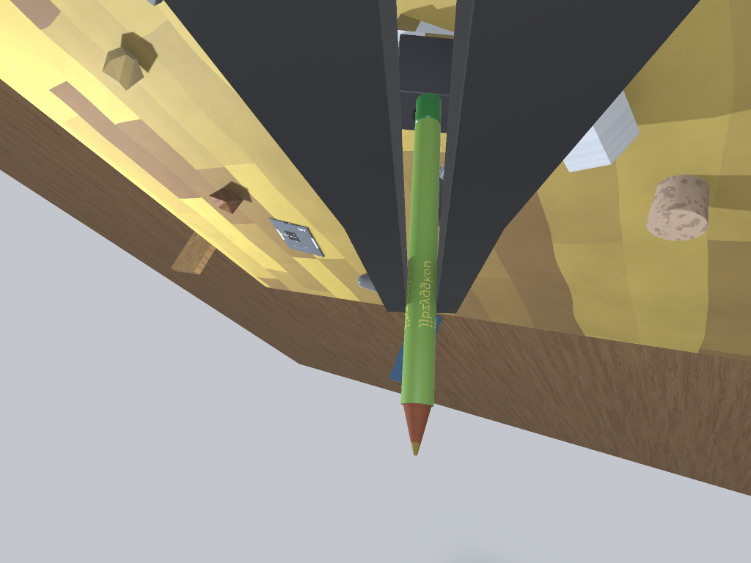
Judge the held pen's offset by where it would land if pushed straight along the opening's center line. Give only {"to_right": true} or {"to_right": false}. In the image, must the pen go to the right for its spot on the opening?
{"to_right": false}
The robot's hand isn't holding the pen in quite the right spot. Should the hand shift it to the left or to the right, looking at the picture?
It should shift it to the left.
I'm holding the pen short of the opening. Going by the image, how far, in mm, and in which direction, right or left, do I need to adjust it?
2 mm, left
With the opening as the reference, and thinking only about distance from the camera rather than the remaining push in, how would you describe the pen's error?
Closer to the camera than the target
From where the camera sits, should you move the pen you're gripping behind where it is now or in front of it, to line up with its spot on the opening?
Behind
